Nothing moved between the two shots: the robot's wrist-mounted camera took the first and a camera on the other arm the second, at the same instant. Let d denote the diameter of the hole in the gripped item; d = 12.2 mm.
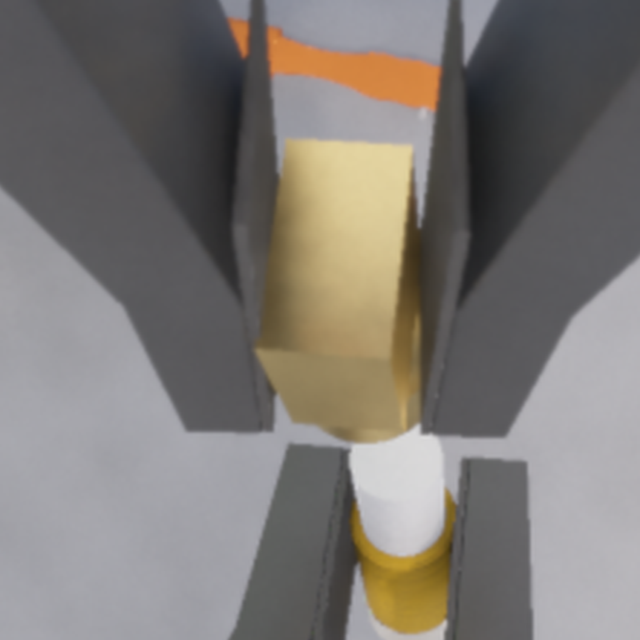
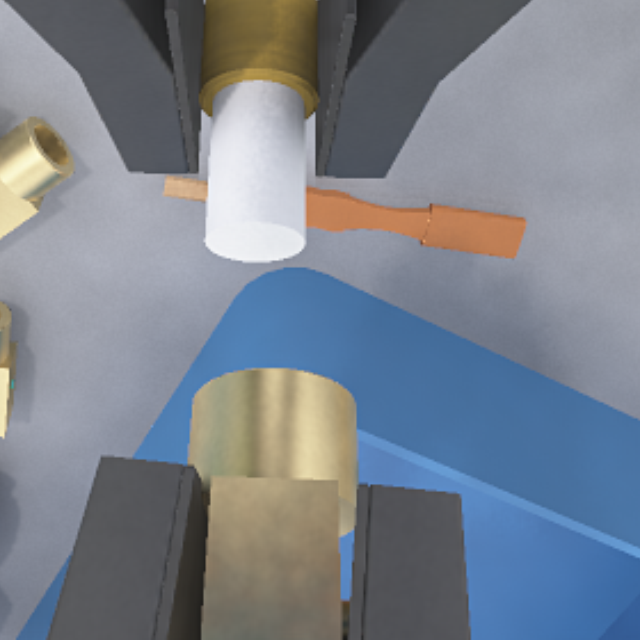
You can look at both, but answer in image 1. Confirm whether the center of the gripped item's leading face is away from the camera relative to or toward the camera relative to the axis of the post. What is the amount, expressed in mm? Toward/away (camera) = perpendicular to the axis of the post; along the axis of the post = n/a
3.0 mm away
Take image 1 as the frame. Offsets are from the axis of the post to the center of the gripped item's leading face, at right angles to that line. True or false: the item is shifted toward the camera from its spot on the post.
False
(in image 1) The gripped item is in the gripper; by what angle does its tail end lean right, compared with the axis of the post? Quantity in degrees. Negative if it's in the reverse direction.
-2
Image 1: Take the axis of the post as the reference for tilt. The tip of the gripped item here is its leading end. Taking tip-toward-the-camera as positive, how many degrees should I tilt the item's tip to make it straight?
11 degrees
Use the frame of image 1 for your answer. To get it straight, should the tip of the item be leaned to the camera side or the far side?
Lean it 11° to the camera side.
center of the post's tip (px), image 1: [396, 458]
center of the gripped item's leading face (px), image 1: [368, 370]
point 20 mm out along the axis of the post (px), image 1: [386, 380]
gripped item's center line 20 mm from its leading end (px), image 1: [351, 305]
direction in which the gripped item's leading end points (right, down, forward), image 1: [0.06, 0.36, 0.93]
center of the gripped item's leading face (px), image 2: [274, 404]
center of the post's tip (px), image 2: [255, 242]
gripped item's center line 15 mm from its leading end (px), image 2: [270, 552]
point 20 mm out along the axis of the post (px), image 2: [250, 420]
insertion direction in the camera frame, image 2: [0.01, -0.84, 0.53]
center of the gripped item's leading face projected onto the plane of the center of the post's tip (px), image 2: [276, 251]
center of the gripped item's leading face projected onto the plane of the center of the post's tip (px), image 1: [378, 439]
